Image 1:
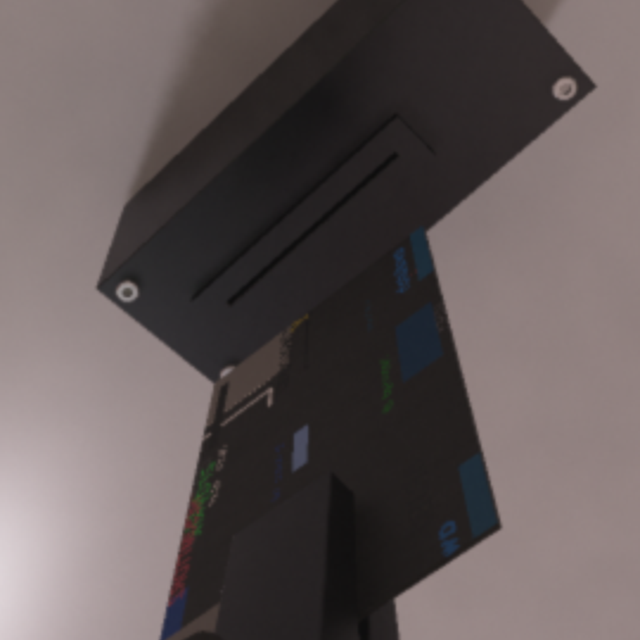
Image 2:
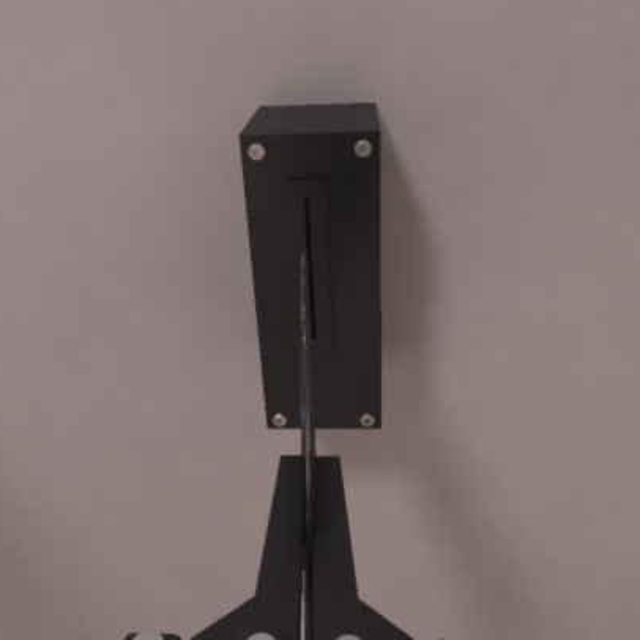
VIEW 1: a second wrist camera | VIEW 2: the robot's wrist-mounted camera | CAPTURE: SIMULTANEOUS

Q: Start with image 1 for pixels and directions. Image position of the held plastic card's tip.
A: (316, 307)
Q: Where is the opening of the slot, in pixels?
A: (310, 231)
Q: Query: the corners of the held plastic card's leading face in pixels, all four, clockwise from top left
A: (219, 378), (416, 229), (419, 232), (222, 381)
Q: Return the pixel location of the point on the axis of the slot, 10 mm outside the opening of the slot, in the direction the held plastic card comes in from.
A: (311, 251)
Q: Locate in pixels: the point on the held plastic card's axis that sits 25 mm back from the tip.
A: (315, 373)
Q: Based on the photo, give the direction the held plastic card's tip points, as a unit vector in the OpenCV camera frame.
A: [0.01, -0.33, 0.94]
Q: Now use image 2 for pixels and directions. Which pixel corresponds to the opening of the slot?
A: (310, 272)
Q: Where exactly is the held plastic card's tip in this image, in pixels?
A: (302, 322)
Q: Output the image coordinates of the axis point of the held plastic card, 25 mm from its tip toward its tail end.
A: (304, 372)
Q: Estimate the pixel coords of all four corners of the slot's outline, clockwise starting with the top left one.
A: (304, 200), (308, 200), (315, 338), (312, 338)
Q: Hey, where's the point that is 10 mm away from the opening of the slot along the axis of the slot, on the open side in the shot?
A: (308, 285)
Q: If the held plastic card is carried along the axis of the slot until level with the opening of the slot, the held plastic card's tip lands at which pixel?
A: (310, 273)
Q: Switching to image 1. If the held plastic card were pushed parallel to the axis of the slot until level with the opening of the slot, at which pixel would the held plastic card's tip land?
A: (310, 231)
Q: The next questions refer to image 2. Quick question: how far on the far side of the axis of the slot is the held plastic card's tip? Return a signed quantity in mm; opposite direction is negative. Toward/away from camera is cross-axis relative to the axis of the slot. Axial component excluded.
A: +0.1
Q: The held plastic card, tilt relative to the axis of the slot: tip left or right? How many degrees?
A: 5° left
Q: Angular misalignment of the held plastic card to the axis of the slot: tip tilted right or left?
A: left
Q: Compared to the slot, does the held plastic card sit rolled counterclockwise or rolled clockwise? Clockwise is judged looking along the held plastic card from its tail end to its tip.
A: clockwise
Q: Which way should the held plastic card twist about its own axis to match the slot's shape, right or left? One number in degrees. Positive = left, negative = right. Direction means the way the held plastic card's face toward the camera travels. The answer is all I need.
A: +4
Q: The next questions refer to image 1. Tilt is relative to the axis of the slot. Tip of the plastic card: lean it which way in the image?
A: Left
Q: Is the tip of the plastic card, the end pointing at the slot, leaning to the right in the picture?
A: Yes
